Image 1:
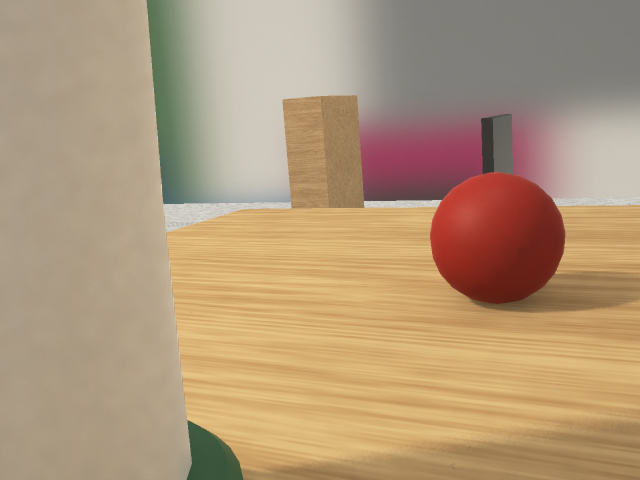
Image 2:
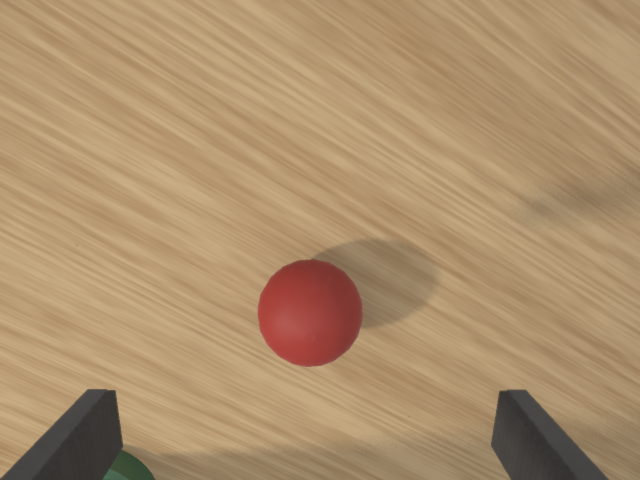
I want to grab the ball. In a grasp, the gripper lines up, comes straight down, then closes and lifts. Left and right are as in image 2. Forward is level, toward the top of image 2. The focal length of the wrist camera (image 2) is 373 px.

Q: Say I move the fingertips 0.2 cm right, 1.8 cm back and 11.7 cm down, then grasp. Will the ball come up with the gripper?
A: Yes.
